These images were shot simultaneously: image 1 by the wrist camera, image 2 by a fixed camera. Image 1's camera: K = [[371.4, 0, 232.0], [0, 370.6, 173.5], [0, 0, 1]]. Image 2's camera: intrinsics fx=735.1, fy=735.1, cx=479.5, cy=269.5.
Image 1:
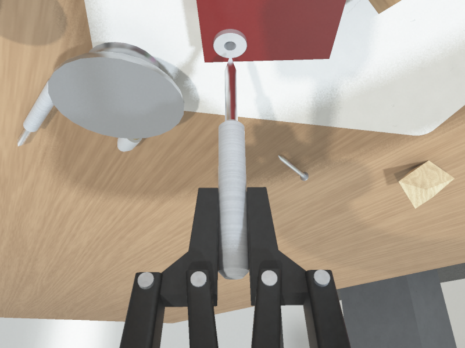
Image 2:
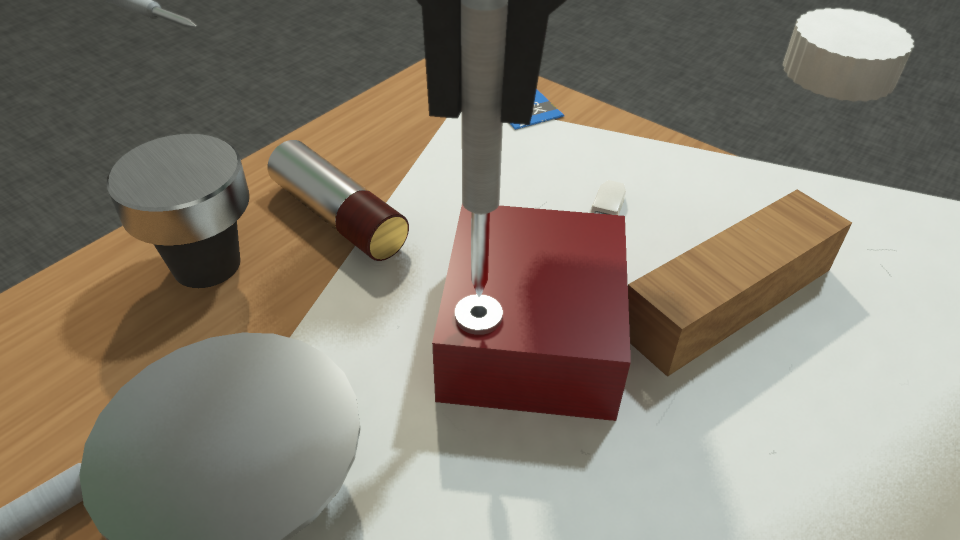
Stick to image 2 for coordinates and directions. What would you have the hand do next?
It's lined up and straight, so guide it straight in.

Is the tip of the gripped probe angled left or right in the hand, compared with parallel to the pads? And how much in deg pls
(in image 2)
0.0°
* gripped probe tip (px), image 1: (230, 57)
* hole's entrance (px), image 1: (230, 46)
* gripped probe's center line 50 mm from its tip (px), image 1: (231, 156)
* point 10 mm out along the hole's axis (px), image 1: (230, 62)
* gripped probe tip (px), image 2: (479, 296)
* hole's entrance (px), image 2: (478, 311)
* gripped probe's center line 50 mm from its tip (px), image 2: (481, 162)
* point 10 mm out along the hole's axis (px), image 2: (479, 289)
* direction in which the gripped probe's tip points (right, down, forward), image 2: [-0.01, 0.72, 0.69]
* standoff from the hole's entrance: 0.0068 m
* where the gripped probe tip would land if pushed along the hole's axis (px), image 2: (478, 311)
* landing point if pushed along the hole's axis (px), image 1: (230, 46)
